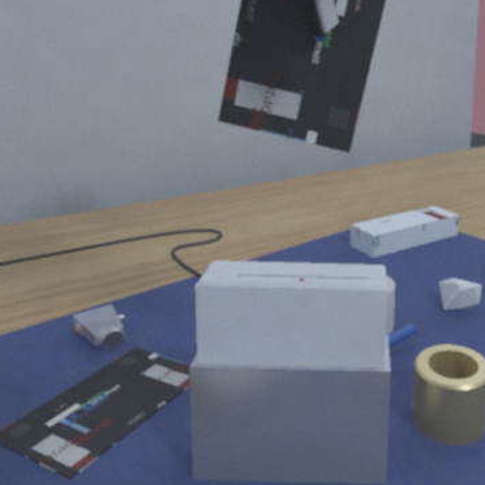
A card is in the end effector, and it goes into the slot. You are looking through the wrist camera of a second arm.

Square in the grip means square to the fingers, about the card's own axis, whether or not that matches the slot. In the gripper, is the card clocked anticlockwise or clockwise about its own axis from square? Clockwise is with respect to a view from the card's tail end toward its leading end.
Anticlockwise
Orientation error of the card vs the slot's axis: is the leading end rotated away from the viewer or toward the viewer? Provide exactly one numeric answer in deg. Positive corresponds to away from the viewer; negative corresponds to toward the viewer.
2
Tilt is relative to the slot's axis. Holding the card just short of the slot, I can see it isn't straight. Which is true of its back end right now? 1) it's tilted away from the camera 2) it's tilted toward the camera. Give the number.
2
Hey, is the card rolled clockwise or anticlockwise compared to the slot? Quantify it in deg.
2 degrees clockwise
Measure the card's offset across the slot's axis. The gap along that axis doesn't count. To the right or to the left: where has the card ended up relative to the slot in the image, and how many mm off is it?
To the left, 8.0 mm
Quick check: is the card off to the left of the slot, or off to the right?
It's off to the left.
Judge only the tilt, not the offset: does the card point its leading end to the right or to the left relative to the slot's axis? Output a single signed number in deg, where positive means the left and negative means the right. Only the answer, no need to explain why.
12
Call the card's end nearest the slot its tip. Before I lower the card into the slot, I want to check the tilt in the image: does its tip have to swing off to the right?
Yes
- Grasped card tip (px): [284, 137]
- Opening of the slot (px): [302, 276]
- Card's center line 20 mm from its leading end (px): [294, 88]
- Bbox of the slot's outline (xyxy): [237, 273, 367, 278]
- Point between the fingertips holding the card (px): [295, 21]
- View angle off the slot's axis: 66 degrees
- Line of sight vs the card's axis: 78 degrees
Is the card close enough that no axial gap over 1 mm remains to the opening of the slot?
No
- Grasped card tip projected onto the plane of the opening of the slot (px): [283, 275]
